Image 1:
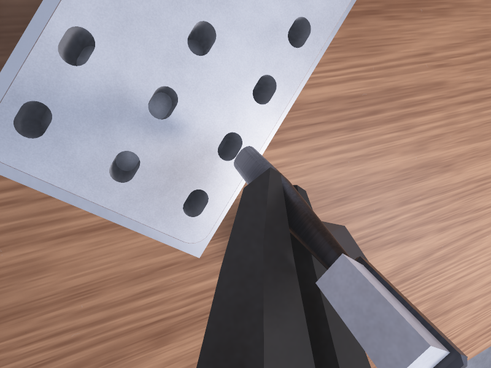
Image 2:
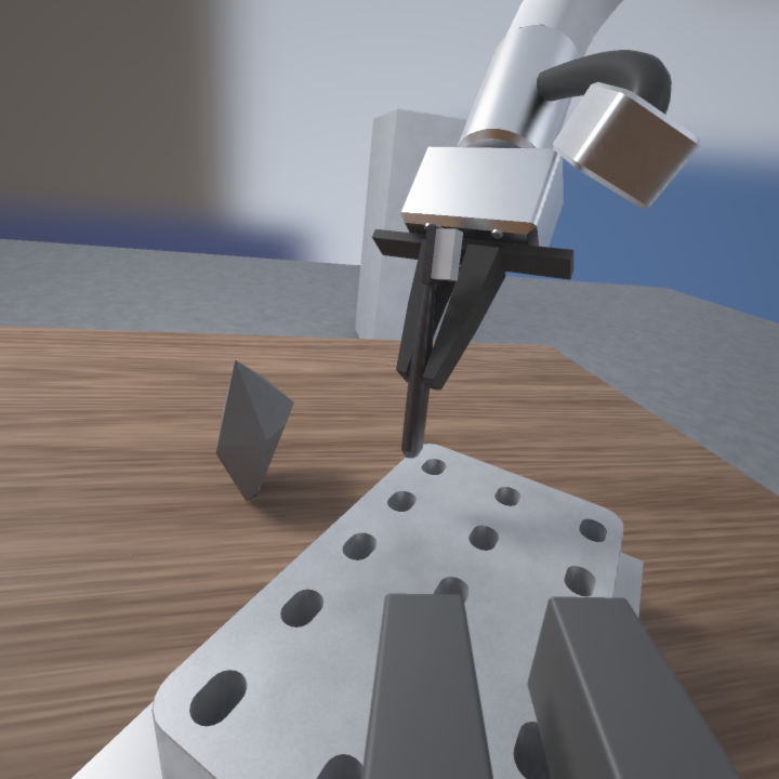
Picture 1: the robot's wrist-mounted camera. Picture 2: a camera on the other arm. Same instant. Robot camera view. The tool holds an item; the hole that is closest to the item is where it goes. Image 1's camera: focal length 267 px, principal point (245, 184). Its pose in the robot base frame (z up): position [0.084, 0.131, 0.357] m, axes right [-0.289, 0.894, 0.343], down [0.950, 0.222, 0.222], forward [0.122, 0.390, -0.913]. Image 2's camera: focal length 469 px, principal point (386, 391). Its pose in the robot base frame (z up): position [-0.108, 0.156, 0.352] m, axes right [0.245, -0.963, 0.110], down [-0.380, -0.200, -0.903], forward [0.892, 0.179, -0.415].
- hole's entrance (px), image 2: (402, 501)
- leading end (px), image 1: (242, 155)
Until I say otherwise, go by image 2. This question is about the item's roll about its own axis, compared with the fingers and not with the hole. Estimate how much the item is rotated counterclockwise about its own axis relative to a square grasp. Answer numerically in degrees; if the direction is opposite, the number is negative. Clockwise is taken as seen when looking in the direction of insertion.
-1
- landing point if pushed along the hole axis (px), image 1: (227, 150)
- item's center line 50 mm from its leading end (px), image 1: (288, 207)
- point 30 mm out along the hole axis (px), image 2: (409, 450)
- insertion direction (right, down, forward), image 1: [-0.34, -0.22, 0.91]
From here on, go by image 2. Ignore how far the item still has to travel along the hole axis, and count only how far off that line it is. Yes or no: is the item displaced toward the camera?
No
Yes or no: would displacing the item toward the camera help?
Yes
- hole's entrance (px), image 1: (230, 146)
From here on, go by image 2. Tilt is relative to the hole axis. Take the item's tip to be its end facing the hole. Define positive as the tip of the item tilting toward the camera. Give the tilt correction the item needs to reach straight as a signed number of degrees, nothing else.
-14
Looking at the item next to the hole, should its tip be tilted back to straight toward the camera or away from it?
Its tip should be tilted back away from the camera.
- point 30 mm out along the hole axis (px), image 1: (248, 152)
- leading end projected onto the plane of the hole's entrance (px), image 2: (404, 498)
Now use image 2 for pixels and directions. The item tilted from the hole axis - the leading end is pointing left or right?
right
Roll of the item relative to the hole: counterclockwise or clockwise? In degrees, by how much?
clockwise, 1°
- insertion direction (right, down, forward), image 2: [-0.11, 0.90, 0.41]
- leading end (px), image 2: (411, 455)
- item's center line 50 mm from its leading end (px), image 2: (422, 353)
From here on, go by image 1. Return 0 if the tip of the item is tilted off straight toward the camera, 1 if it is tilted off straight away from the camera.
0
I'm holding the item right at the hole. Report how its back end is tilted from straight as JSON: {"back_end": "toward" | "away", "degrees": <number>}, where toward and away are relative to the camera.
{"back_end": "away", "degrees": 5}
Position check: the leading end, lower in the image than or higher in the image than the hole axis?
lower
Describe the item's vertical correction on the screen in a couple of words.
Move it up
